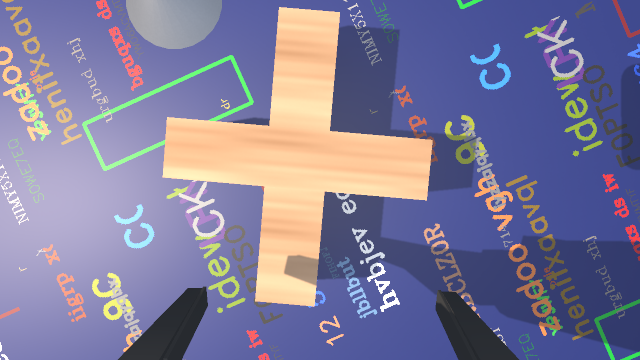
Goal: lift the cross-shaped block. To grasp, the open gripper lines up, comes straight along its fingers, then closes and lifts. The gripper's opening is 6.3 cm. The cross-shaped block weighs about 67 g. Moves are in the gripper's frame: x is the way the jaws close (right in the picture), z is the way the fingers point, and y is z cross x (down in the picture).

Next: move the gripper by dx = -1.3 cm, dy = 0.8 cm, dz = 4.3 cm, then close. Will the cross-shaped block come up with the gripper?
Yes
